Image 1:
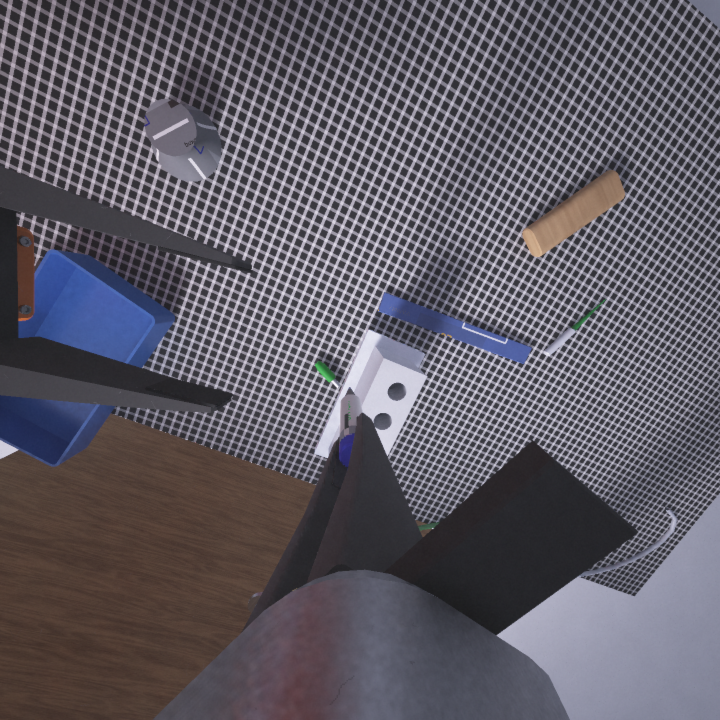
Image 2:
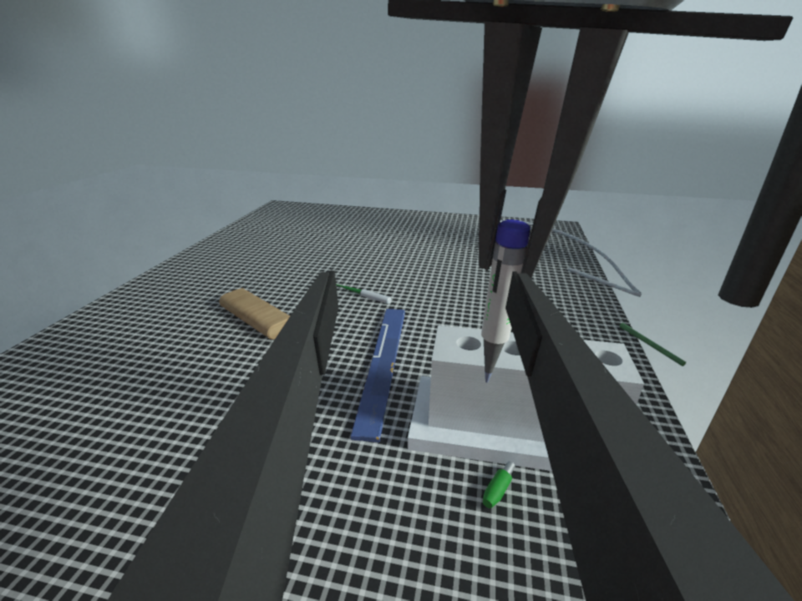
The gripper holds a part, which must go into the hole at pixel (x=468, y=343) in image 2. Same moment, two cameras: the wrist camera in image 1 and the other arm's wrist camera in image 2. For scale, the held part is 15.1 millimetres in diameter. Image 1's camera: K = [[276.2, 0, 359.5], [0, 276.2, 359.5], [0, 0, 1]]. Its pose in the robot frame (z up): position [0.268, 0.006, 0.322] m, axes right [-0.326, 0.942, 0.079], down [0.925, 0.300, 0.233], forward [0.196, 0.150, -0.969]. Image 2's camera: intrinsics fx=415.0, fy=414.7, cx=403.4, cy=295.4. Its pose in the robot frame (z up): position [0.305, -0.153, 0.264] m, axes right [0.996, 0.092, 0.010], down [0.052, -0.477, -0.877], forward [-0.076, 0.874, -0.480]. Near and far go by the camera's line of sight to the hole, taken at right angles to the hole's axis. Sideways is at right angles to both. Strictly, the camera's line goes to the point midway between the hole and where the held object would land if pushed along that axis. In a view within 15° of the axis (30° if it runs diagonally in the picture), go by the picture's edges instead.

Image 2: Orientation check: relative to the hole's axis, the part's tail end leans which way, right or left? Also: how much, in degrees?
Right, 2°
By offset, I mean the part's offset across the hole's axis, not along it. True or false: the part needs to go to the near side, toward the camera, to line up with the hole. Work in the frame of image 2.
False
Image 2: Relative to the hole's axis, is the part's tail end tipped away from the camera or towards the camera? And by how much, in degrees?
0°
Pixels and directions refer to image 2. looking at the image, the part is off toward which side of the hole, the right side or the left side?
the right side
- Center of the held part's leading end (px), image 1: (349, 387)
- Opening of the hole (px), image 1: (397, 391)
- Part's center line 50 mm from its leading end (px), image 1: (351, 414)
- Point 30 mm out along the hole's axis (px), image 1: (405, 405)
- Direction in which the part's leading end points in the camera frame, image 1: [-0.06, -0.26, 0.96]
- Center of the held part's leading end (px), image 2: (486, 382)
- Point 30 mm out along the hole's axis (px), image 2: (472, 304)
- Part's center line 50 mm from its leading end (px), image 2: (499, 308)
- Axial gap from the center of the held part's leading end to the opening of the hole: 1 mm
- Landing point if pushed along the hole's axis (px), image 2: (486, 383)
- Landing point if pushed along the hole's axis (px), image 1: (349, 387)
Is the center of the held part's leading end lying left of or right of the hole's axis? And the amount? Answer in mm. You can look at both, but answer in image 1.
Left, 36 mm
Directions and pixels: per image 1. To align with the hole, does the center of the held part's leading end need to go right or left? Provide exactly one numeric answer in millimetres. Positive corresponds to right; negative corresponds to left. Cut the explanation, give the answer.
36
